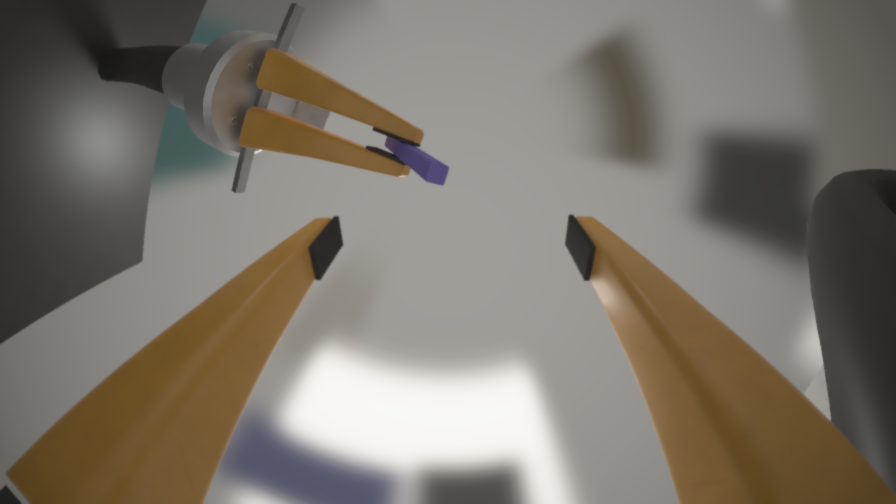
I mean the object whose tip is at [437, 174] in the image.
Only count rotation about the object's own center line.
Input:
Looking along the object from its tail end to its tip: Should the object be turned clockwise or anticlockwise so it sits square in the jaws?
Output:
Anticlockwise
